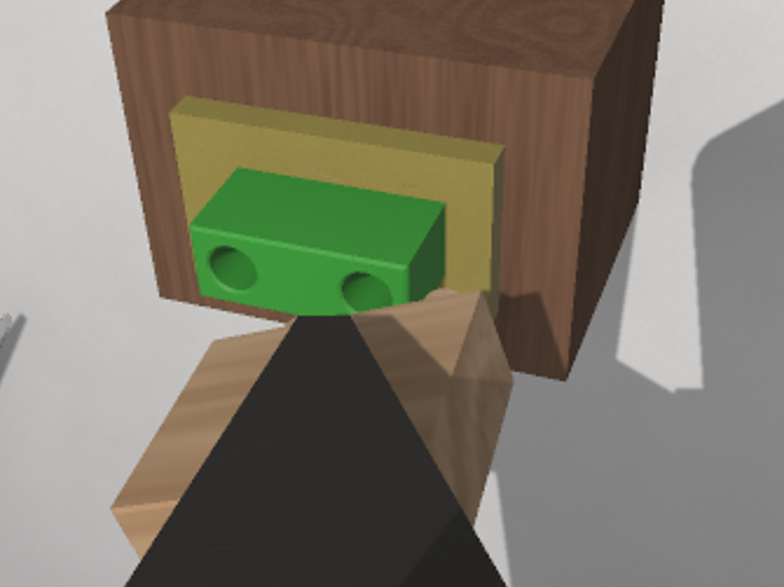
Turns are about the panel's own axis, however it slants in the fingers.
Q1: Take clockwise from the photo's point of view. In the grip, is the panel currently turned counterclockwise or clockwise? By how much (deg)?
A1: 22° counterclockwise
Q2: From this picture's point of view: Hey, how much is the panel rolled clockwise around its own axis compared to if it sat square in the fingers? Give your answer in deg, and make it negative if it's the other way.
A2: -22
